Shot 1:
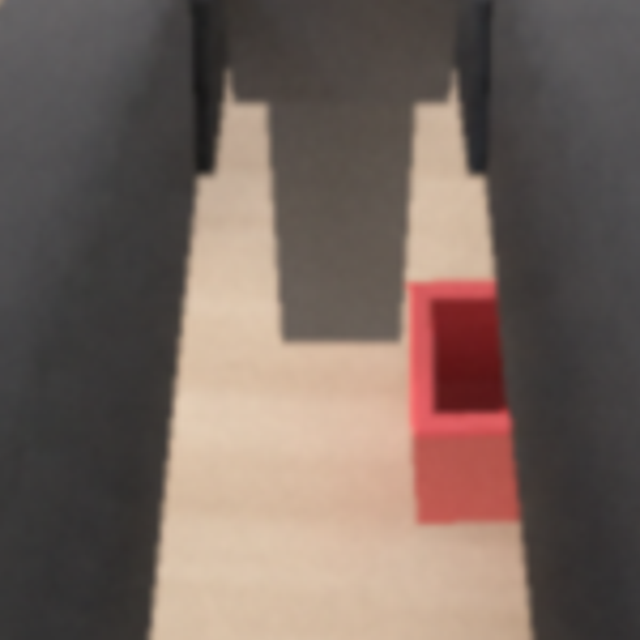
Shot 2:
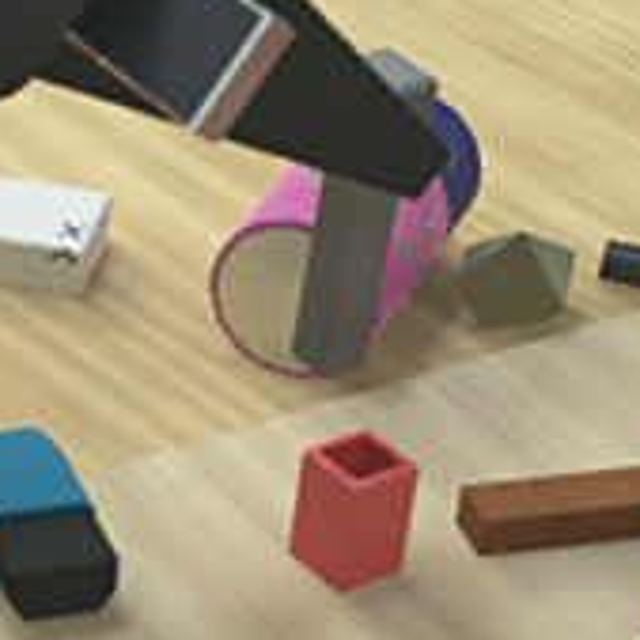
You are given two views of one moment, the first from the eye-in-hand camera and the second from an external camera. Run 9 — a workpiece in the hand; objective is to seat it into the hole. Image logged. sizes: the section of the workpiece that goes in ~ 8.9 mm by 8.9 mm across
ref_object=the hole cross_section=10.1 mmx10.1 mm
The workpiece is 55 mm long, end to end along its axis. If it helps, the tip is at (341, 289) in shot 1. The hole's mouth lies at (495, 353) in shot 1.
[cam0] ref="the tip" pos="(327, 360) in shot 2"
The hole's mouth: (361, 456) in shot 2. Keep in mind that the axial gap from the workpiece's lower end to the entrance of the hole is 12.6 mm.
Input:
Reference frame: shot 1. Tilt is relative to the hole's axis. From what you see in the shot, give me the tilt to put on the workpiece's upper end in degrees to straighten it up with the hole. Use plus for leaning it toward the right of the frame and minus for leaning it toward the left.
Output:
-3.1°
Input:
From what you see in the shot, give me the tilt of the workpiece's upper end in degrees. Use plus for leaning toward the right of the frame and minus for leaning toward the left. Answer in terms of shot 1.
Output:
3.1°
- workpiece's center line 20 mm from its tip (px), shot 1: (341, 163)
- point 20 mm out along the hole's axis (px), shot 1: (498, 243)
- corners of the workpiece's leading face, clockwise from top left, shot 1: (282, 236), (400, 236), (401, 343), (281, 343)
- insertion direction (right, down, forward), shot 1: [0.05, 0.54, 0.84]
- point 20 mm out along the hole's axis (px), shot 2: (378, 355)
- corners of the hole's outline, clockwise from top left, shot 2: (318, 450), (365, 433), (404, 463), (357, 480)
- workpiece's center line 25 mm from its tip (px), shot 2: (351, 234)
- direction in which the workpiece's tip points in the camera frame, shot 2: [-0.02, 0.75, 0.66]
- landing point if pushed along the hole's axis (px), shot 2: (318, 422)
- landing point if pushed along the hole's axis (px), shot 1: (349, 355)
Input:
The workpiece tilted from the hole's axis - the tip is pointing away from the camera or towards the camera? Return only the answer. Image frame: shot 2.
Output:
away
